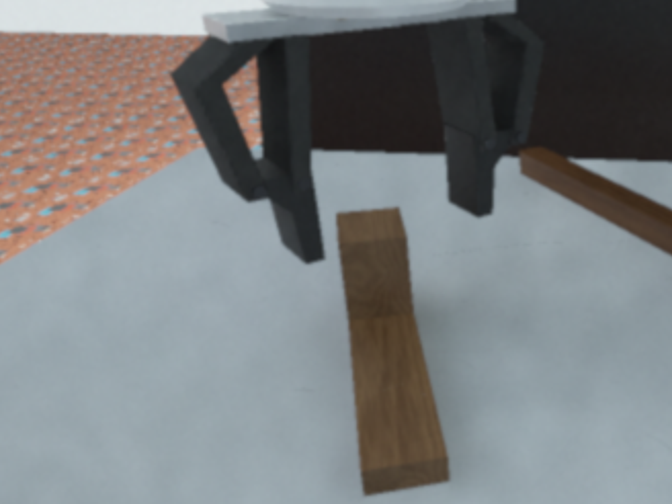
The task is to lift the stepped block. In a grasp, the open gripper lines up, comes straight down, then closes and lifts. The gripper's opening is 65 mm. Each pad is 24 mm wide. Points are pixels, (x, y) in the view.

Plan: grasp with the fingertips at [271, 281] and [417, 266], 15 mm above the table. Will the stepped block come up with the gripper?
Yes
